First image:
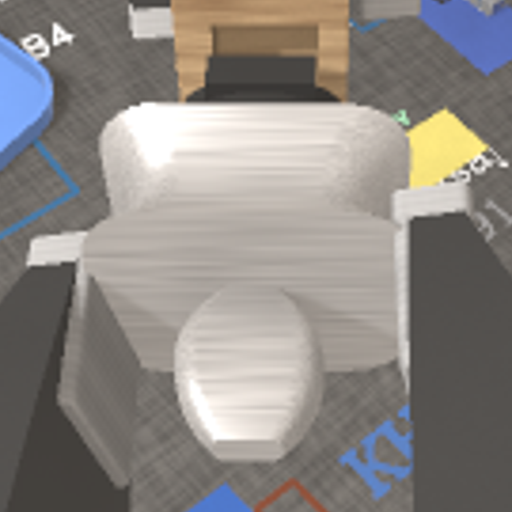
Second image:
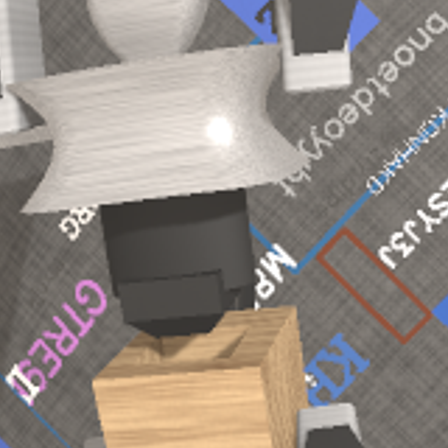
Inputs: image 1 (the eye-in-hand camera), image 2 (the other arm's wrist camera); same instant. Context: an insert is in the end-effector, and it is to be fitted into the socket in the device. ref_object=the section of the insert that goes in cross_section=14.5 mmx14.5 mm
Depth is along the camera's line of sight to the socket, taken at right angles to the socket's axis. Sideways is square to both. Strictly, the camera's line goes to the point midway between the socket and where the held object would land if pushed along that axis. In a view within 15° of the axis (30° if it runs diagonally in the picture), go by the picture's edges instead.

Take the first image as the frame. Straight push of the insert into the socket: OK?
Yes. It's lined up and straight, so guide it straight in.
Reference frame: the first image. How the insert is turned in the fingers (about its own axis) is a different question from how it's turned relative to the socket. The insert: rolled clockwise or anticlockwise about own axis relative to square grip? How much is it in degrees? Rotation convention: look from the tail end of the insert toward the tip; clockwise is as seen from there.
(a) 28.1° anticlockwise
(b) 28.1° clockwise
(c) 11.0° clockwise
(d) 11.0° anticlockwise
c
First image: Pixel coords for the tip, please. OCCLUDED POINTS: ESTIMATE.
(265, 78)
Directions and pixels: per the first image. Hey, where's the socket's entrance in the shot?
(266, 65)
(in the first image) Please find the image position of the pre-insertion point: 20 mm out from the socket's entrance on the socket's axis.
(258, 168)
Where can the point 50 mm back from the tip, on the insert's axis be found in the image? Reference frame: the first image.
(249, 381)
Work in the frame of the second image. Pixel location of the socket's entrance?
(193, 344)
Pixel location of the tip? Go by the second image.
(190, 327)
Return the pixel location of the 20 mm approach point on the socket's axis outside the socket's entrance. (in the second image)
(172, 209)
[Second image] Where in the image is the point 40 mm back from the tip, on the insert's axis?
(153, 48)
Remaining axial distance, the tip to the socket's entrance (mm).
3 mm
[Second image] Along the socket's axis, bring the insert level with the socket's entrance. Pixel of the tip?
(193, 344)
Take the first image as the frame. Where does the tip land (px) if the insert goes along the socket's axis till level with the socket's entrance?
(266, 65)
